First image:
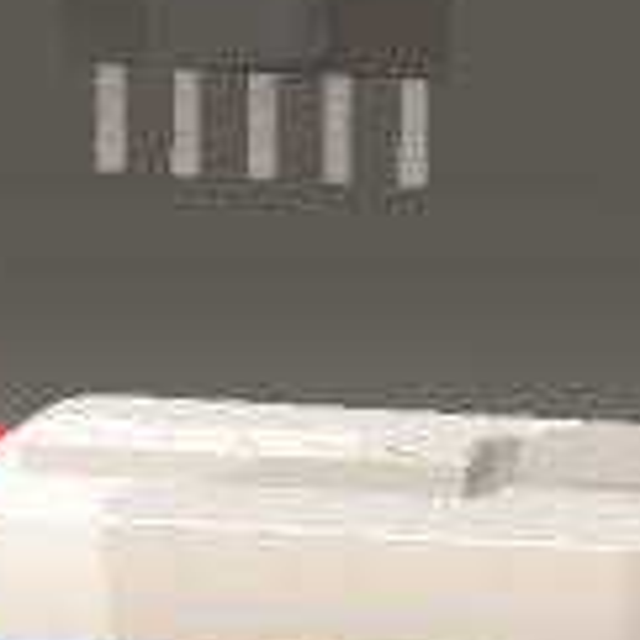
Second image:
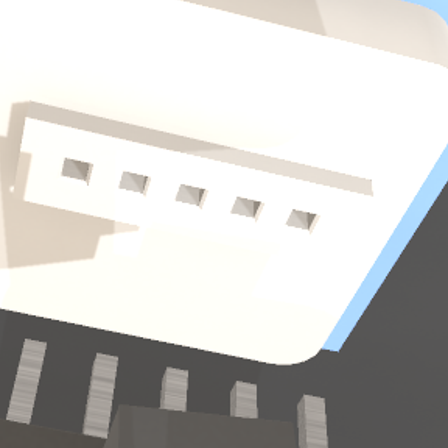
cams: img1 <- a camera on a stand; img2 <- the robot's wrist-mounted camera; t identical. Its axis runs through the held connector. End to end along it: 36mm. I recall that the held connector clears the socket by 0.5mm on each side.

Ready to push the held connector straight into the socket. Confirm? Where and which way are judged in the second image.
Yes. It's lined up and straight, so guide it straight in.
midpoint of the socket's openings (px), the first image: (258, 440)
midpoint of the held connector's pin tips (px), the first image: (262, 176)
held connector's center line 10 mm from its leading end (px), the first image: (263, 81)
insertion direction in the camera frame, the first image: [-0.03, 0.98, 0.19]
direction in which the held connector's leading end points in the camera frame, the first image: [-0.03, 0.98, 0.19]
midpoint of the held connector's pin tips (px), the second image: (175, 374)
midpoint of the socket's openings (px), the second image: (189, 197)
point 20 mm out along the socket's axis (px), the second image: (180, 316)
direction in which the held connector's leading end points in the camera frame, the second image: [0.06, -0.65, 0.75]
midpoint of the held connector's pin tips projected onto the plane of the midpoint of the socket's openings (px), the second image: (189, 196)
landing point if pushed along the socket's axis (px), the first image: (259, 440)
